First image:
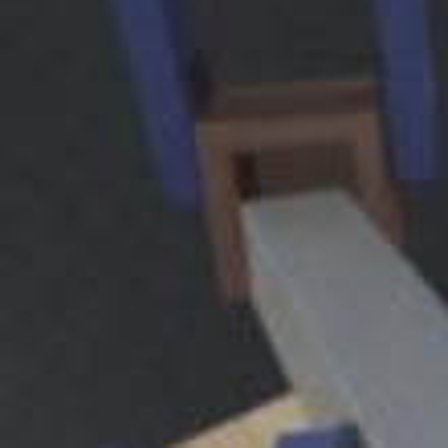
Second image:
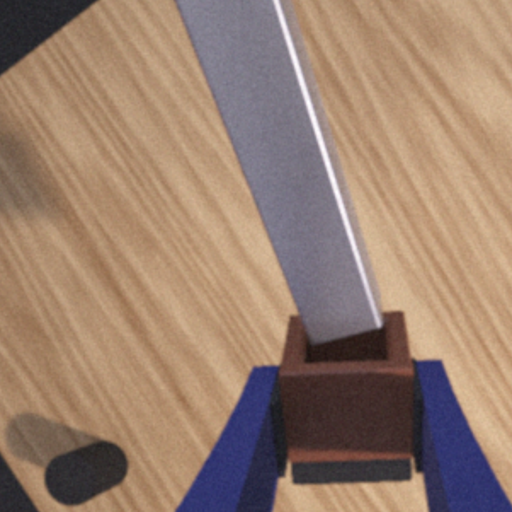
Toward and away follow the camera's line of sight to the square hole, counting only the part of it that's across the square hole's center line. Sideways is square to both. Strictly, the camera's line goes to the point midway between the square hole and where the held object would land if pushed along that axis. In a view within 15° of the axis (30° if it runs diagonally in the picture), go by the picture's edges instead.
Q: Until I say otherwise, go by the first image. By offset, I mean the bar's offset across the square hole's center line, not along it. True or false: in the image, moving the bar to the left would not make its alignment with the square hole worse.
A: True
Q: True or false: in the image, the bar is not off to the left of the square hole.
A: True
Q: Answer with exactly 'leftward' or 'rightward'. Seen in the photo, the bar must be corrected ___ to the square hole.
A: leftward
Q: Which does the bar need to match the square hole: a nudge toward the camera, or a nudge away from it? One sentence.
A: It needs a nudge toward the camera.
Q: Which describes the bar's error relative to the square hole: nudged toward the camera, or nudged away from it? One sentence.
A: It's nudged away from the camera.
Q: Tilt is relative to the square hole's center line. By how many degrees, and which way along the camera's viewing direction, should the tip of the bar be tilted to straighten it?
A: 8.4° toward the camera
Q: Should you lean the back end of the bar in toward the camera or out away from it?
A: away
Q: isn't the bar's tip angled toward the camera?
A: no
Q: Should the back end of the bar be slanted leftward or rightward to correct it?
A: It should be slanted leftward.
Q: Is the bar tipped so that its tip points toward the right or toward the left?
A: Its tip points toward the left.
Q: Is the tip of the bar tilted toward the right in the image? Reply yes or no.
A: no
